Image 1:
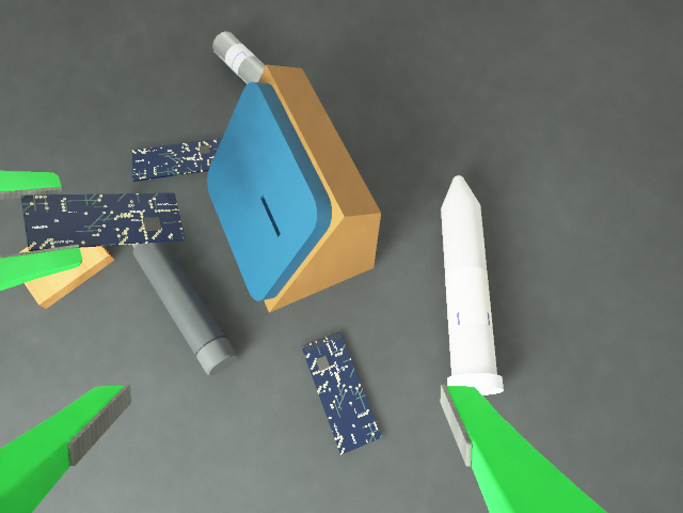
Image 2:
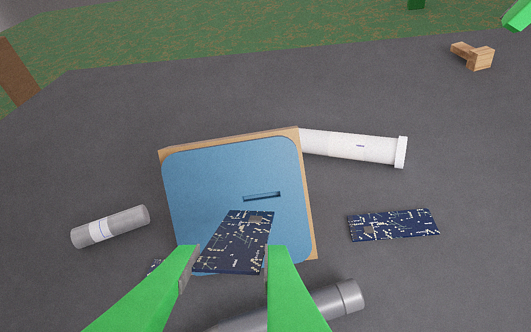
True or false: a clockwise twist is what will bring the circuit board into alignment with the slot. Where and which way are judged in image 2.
False

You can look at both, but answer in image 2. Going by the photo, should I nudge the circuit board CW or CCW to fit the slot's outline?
Nudge it 9° CCW.

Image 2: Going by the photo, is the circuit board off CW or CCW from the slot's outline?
It's off 9° CW.

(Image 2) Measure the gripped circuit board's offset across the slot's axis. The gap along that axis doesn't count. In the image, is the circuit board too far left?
Yes

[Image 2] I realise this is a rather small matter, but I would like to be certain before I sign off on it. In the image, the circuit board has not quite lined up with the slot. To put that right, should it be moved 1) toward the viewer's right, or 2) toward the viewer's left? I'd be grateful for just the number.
1

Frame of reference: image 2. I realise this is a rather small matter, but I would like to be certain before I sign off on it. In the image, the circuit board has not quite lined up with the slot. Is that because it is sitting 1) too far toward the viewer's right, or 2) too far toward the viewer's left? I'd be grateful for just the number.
2

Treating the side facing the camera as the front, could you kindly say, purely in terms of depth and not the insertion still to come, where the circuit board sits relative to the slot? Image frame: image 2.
In front of it

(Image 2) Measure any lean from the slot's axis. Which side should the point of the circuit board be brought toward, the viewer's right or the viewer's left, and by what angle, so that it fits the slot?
The viewer's left, 3°
